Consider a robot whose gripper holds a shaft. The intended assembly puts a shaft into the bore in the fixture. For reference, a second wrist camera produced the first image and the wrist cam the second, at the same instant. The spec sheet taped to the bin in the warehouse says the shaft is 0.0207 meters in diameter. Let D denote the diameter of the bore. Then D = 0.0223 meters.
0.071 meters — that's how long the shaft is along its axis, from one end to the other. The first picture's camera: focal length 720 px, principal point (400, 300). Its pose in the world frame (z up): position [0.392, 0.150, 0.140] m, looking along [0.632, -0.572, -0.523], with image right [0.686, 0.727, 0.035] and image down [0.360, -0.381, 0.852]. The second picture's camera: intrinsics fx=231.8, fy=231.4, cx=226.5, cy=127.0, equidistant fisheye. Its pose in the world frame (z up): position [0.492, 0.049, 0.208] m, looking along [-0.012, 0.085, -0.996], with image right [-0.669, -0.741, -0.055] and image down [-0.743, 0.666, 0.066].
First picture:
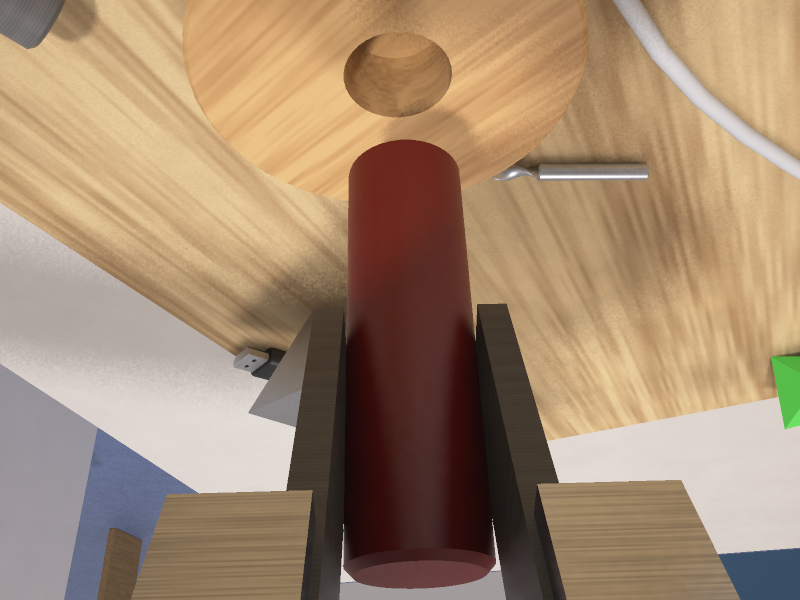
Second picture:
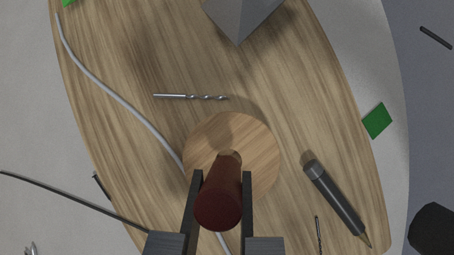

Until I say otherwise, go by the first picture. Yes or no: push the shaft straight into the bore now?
Yes. It's lined up and straight, so slide it straight in.

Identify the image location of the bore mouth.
(397, 77)

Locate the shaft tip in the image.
(404, 174)

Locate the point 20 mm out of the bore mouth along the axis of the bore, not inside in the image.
(401, 149)

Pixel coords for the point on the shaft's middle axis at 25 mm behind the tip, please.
(408, 286)

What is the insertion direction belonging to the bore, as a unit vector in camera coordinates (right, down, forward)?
[-0.03, -0.85, 0.52]

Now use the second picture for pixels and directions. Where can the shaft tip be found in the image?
(226, 169)

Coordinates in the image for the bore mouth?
(228, 162)

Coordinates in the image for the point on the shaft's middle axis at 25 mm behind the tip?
(224, 179)

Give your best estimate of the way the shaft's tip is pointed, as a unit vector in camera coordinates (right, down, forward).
[0.05, -0.07, 1.00]

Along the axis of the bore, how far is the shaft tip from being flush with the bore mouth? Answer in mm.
25.8 mm

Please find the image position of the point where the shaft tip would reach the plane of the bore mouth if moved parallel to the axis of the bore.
(228, 161)

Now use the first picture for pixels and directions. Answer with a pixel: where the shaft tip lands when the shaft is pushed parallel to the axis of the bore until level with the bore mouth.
(399, 79)
